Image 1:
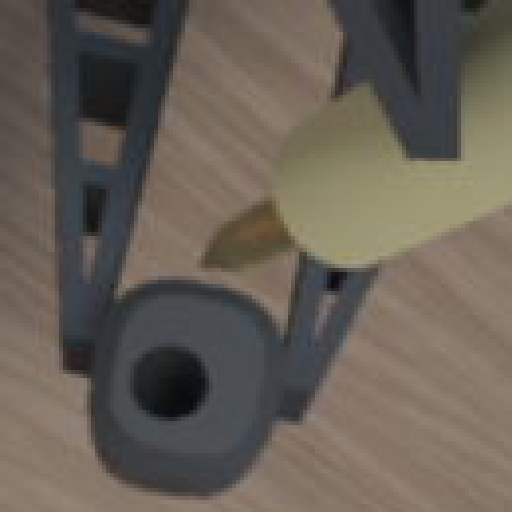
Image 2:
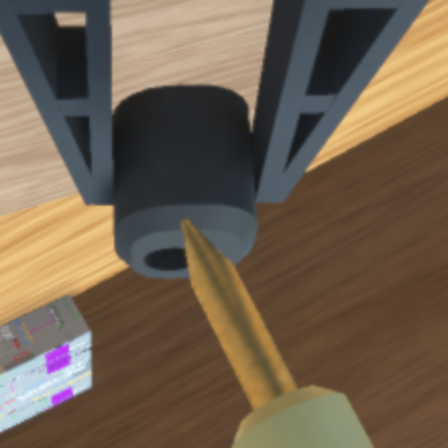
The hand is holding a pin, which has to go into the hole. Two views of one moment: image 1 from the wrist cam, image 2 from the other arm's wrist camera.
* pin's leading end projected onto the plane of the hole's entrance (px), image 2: (184, 217)
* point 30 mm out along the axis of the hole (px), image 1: (183, 315)
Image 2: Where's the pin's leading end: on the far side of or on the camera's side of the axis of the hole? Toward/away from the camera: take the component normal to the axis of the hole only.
camera's side
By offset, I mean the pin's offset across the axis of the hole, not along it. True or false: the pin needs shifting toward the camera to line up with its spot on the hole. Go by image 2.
False
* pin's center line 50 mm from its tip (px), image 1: (496, 109)
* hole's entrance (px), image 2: (171, 259)
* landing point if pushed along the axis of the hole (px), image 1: (202, 265)
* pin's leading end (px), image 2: (184, 220)
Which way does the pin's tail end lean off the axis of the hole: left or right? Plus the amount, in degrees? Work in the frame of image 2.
right, 22°
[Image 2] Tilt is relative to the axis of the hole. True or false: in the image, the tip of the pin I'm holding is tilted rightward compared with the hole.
False
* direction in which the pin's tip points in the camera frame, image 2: [-0.37, -0.86, 0.36]
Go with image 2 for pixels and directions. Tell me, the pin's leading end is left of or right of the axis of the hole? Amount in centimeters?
right, 0.17 cm
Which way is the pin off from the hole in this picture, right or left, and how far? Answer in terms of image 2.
Right, 1.7 mm
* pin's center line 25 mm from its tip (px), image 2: (278, 405)
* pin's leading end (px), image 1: (203, 264)
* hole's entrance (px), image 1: (169, 382)
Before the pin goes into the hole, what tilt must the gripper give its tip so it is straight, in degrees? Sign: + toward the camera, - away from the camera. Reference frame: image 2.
+4°
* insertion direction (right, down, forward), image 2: [-0.01, -0.96, 0.29]
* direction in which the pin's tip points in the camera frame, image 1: [-0.56, 0.12, 0.82]
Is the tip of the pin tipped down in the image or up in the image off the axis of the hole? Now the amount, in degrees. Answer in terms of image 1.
down, 1°
